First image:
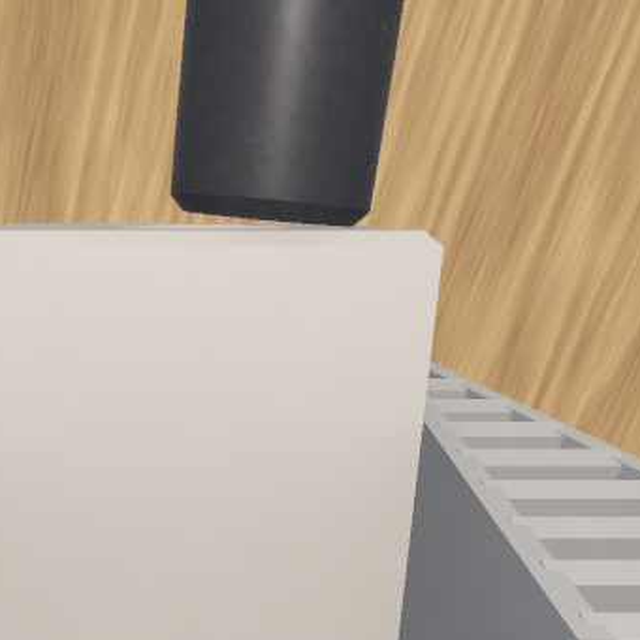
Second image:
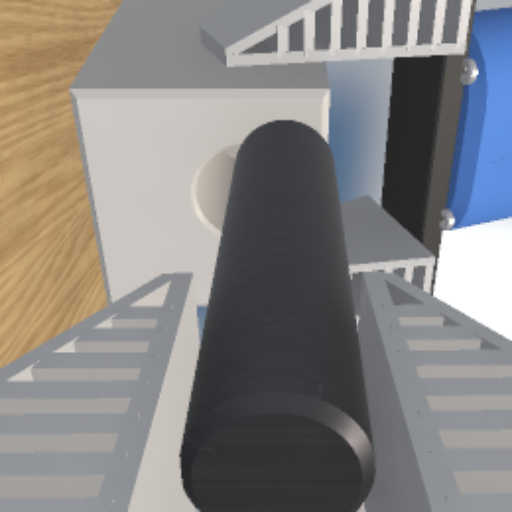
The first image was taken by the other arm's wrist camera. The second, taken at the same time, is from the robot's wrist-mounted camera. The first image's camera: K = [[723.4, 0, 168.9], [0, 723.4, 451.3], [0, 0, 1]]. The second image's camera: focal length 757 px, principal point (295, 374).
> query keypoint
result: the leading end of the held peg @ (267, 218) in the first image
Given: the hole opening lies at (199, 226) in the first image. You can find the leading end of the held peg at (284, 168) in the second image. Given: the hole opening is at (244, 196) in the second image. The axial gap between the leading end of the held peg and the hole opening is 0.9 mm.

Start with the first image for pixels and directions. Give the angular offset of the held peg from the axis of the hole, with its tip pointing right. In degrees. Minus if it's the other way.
-5
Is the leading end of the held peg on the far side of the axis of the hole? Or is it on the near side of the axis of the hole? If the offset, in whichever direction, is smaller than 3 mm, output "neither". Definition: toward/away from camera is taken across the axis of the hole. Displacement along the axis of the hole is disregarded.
Near side
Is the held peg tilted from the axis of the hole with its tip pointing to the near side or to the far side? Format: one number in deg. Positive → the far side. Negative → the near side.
-2
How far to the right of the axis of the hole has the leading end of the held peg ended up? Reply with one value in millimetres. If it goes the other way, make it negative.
6.5
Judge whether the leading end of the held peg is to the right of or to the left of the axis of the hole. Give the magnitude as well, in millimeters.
6.5 mm right
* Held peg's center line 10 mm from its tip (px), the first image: (281, 100)
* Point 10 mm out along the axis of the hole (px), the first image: (200, 120)
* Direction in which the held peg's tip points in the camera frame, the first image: [-0.09, 0.95, 0.29]
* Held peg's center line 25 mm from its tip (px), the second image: (283, 222)
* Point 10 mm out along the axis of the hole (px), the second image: (243, 221)
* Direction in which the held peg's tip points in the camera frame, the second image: [0.00, -0.56, 0.83]
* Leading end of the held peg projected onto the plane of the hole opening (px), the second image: (284, 166)
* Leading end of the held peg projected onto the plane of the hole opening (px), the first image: (266, 228)
